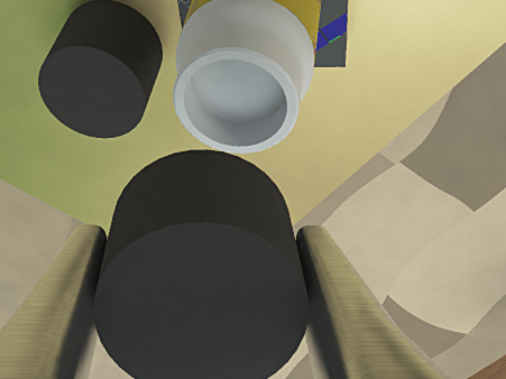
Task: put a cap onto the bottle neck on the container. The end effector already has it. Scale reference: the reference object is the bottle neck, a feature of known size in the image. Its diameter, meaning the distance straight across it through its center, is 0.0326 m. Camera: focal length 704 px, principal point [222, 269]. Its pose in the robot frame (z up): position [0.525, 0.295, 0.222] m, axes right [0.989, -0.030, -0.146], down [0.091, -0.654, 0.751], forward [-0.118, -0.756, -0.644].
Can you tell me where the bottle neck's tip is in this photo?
[235, 105]

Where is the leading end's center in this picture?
[201, 232]

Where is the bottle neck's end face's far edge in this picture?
[224, 151]

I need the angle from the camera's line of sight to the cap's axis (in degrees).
29°

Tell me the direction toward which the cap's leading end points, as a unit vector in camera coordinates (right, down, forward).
[-0.02, -0.53, 0.85]

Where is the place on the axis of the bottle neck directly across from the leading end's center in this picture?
[204, 242]

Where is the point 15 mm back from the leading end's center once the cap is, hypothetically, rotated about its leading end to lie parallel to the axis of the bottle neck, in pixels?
[189, 287]

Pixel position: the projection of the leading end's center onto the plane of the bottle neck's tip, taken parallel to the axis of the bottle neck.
[233, 95]

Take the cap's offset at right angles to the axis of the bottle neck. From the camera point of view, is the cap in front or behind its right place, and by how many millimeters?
In front, 3.0 mm

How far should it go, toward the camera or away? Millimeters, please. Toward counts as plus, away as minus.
-3.0 mm

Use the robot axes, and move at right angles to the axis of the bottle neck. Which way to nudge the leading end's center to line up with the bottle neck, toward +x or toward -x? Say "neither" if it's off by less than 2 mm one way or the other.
neither

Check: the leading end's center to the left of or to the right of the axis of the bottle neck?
left

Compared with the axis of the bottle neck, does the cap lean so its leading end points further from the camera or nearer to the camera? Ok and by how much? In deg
further, 19°

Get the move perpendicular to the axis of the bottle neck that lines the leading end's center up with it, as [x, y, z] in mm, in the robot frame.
[0.4, -3.1, 0.0]

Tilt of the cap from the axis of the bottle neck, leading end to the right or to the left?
left

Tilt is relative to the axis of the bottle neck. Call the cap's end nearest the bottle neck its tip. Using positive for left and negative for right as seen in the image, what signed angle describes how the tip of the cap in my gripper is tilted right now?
6°

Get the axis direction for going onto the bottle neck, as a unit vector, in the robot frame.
[0.00, 0.00, -1.00]

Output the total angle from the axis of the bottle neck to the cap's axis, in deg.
20°
